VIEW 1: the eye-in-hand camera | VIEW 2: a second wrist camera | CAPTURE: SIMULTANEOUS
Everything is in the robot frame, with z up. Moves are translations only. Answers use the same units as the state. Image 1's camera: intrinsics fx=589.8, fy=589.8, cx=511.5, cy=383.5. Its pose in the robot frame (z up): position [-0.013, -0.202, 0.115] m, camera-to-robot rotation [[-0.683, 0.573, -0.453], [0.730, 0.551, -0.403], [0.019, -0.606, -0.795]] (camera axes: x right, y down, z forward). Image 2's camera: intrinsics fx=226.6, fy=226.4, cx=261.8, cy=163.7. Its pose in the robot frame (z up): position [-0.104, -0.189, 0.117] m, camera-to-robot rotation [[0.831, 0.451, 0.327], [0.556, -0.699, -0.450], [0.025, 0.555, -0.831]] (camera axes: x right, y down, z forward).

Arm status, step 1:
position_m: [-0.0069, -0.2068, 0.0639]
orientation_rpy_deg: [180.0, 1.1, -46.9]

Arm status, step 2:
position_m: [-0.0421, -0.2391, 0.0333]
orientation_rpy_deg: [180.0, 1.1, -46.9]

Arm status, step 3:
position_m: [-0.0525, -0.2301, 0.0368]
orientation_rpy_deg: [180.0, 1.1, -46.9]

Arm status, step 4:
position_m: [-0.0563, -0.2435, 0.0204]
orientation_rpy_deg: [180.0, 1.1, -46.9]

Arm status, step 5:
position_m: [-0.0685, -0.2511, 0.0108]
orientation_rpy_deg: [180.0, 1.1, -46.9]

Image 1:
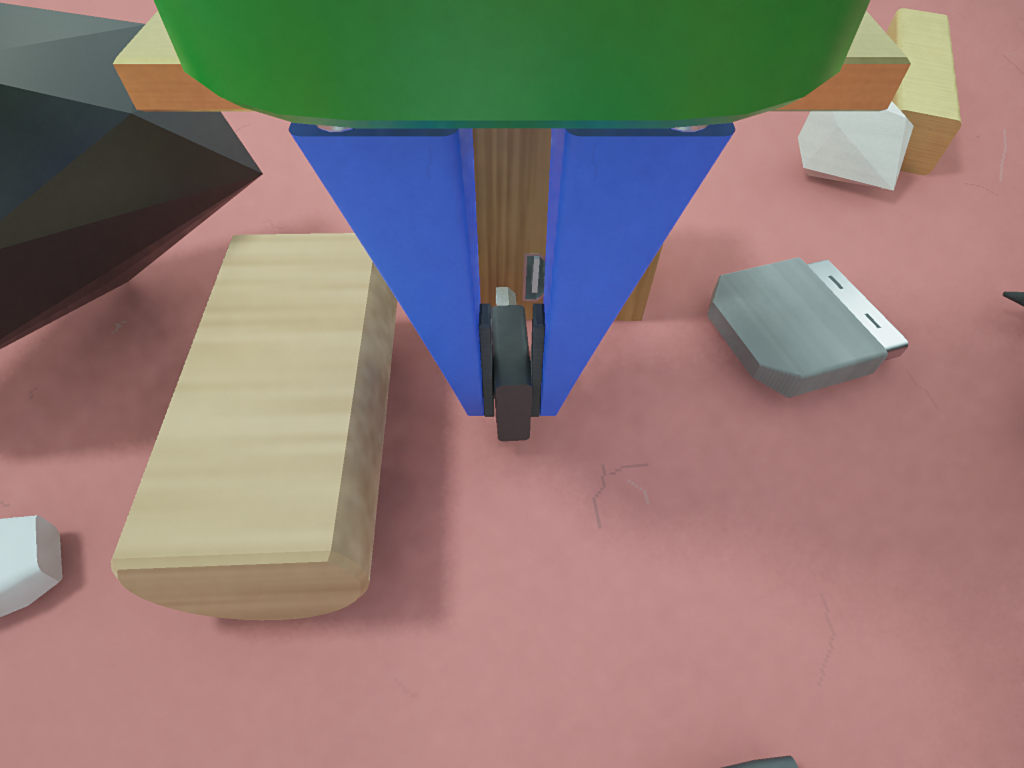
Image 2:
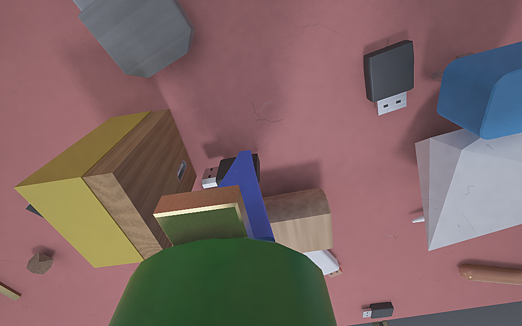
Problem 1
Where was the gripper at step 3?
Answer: [-0.0525, -0.2301, 0.0368]
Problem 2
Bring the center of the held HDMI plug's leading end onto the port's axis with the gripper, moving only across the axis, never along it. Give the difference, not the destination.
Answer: [-0.0050, 0.0054, -0.0002]
